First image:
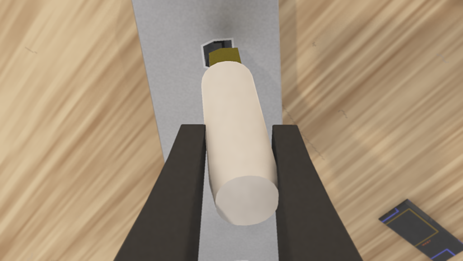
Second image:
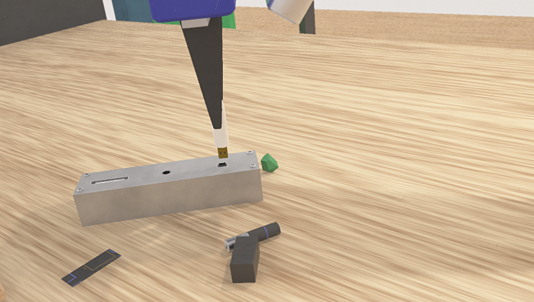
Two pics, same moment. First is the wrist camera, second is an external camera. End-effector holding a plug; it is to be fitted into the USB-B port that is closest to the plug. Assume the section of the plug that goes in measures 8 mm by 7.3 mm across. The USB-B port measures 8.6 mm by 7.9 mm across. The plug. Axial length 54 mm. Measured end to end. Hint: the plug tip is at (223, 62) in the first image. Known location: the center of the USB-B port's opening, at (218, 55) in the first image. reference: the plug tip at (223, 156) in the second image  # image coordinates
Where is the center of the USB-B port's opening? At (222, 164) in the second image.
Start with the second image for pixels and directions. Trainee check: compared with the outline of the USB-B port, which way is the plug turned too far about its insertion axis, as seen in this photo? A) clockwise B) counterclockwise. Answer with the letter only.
A
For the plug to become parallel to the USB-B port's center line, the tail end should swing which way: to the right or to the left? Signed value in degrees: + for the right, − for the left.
0
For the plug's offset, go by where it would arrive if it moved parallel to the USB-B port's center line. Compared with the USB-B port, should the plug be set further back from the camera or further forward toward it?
Further back
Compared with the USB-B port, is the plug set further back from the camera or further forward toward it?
Further forward
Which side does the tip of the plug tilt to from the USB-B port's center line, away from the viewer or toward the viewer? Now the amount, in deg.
6 degrees away
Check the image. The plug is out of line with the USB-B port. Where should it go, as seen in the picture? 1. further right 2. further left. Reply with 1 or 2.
2
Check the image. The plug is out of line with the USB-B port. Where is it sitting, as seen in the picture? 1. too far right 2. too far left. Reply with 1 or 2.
1
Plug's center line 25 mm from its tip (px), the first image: (232, 112)
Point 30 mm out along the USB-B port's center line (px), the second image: (217, 134)
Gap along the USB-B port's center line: 9.1 mm
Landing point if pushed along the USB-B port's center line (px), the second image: (224, 165)
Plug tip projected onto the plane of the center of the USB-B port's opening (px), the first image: (224, 46)
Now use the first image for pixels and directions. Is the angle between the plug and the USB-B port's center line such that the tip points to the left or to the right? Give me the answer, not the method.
Left
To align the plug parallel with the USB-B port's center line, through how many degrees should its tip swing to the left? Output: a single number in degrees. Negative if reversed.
-6
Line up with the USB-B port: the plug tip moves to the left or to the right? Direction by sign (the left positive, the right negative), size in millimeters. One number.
1.4
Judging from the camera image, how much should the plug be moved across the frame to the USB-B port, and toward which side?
1.4 mm toward the left
